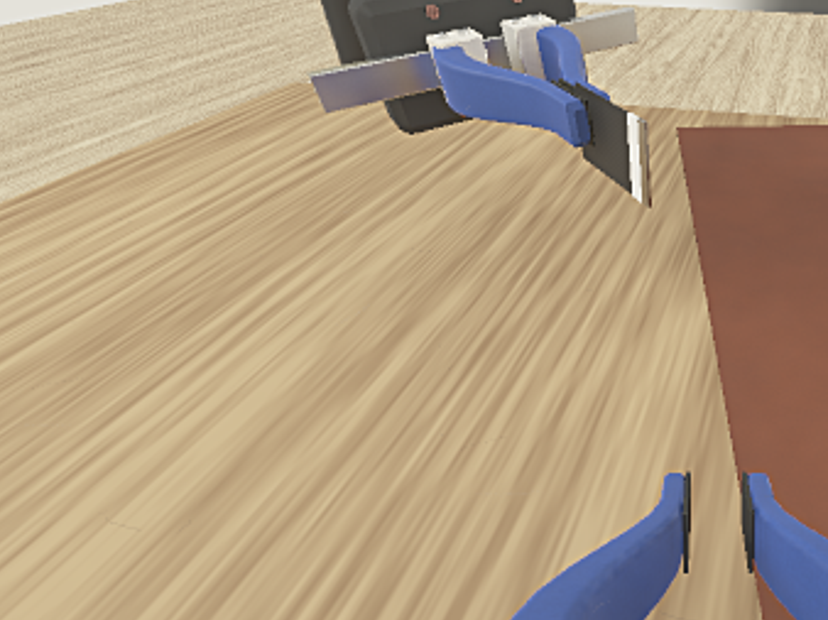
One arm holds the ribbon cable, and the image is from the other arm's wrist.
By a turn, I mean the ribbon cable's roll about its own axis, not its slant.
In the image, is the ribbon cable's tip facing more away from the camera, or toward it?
toward
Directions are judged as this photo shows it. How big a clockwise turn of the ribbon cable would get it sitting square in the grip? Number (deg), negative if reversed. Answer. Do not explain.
-5
